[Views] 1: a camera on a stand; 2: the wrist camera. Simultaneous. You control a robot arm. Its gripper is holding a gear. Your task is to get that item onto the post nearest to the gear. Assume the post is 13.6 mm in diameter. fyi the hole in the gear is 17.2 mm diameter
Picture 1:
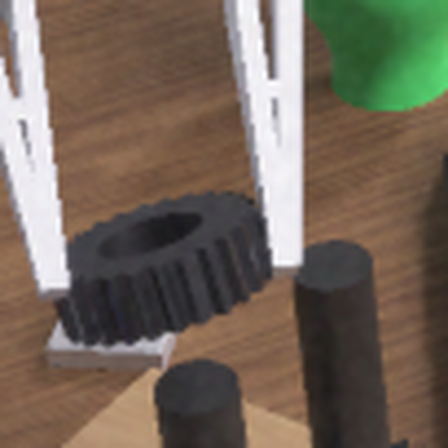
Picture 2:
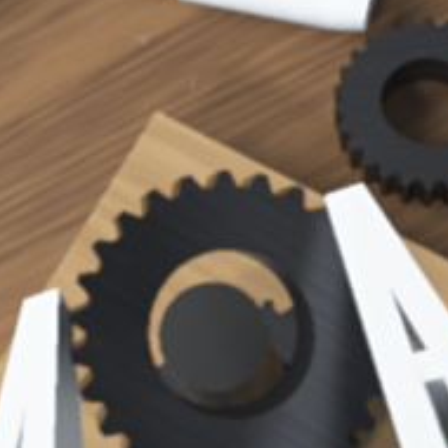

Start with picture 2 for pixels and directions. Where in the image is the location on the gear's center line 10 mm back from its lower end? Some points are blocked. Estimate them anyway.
[231, 333]
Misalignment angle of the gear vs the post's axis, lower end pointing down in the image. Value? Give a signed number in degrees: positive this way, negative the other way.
-16
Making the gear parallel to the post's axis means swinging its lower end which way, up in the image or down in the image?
Down
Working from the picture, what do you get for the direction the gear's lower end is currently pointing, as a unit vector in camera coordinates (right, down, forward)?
[0.03, 0.17, 0.98]
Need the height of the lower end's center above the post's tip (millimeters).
15 mm
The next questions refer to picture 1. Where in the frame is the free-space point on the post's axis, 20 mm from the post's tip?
[181, 283]
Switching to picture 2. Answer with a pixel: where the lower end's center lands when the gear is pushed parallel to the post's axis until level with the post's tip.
[234, 355]
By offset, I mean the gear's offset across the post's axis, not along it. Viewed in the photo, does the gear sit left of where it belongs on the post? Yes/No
No
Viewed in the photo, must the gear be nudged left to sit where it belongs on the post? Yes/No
Yes
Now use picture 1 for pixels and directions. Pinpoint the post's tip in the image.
[196, 386]
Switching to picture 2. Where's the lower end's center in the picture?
[220, 328]
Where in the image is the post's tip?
[212, 335]
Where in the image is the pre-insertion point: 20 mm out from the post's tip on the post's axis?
[190, 295]
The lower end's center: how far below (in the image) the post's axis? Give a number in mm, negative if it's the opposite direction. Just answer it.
3
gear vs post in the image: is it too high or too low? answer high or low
low
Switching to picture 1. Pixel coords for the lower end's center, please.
[170, 299]
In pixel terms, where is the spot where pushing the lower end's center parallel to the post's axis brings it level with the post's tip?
[181, 377]
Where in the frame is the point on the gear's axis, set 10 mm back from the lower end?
[151, 240]
